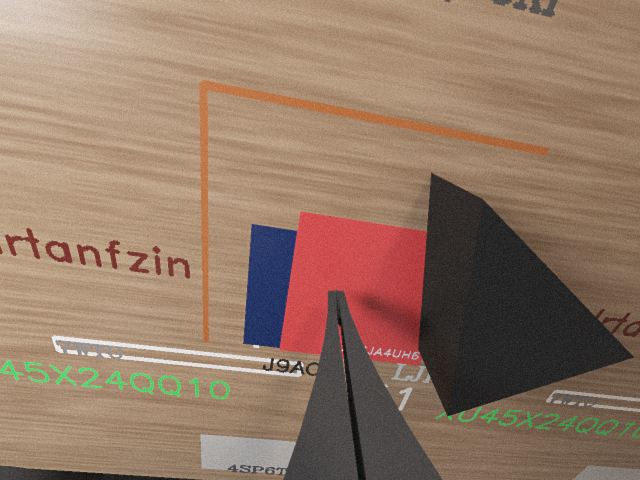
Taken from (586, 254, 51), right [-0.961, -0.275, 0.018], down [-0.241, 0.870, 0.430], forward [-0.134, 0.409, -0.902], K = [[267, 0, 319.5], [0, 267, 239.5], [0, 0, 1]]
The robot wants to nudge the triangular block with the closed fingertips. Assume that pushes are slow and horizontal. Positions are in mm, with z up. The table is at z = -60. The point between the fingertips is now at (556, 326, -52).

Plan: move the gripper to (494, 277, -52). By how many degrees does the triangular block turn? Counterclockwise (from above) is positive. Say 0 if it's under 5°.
-43

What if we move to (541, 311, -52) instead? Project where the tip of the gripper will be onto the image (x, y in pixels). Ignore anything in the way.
(376, 275)

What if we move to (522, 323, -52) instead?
(404, 303)

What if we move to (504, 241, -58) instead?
(526, 140)

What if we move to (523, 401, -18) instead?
(358, 471)

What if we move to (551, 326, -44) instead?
(347, 307)
